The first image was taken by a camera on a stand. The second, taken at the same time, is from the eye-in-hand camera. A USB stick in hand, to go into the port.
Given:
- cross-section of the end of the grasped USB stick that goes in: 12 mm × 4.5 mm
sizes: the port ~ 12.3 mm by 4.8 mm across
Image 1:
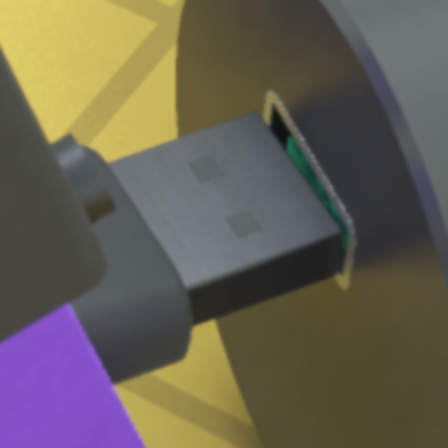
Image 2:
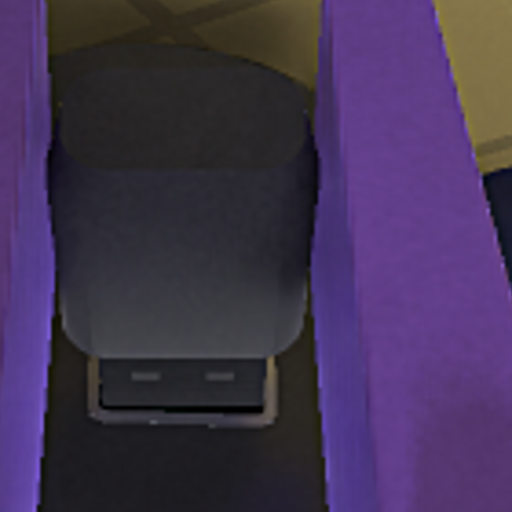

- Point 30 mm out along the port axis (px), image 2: (221, 192)
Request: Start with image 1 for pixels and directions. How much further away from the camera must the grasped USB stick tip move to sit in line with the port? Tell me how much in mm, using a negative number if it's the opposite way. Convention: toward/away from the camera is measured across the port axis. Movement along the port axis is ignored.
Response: 0.0
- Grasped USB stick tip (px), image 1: (298, 191)
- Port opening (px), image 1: (307, 188)
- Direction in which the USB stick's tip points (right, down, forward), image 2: [0.00, 0.58, 0.81]
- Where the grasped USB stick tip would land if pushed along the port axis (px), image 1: (307, 189)
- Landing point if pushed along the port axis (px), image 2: (182, 381)
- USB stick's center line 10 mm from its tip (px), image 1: (163, 239)
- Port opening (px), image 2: (182, 382)
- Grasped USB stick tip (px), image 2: (182, 378)
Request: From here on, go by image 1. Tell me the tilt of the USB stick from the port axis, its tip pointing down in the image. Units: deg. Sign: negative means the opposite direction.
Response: -4
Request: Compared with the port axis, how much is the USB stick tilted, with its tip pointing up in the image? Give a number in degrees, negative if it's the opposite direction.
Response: 4
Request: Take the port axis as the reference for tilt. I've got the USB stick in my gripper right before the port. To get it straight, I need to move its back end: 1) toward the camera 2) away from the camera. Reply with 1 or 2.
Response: 2
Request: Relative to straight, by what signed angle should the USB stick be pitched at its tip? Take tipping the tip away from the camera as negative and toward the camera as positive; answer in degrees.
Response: +2°
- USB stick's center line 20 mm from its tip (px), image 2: (182, 254)
